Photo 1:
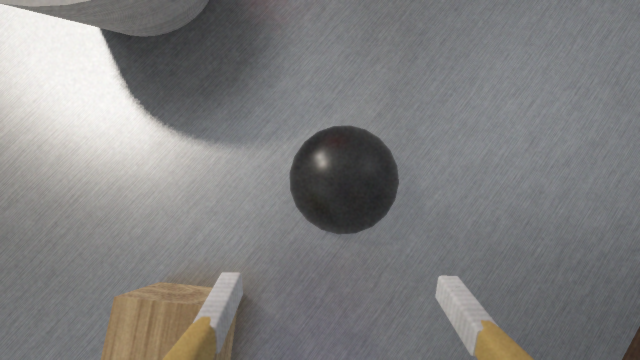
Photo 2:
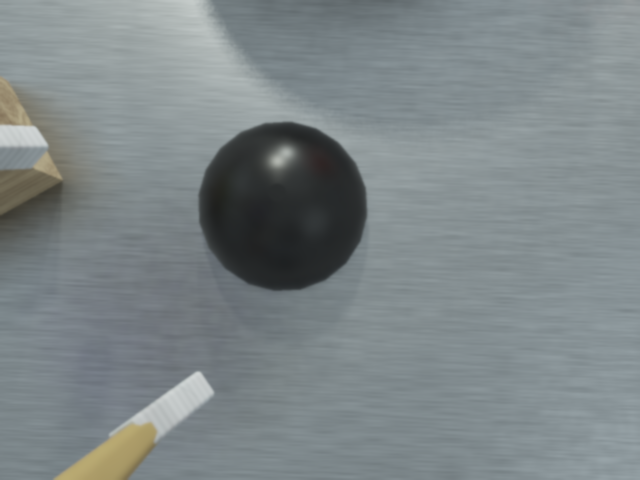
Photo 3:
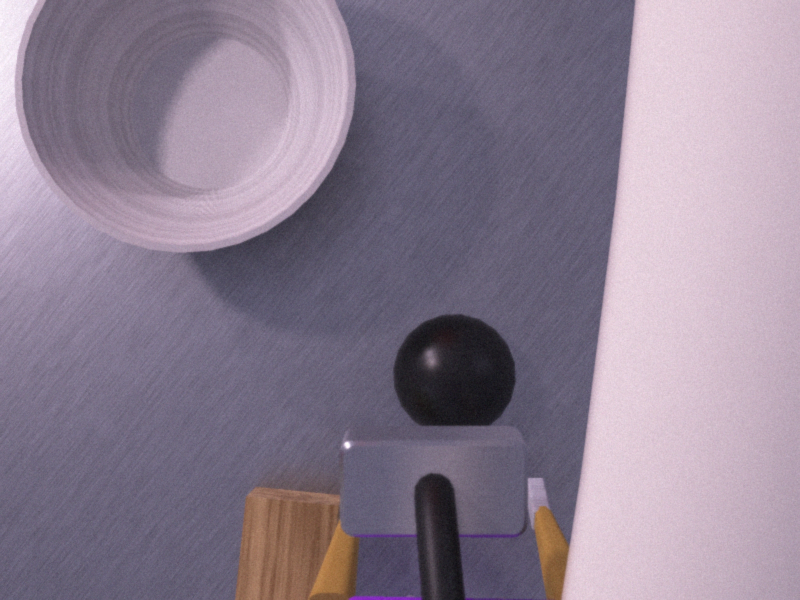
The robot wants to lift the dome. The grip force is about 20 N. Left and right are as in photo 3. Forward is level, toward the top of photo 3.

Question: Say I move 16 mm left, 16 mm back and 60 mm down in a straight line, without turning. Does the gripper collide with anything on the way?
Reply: Yes.
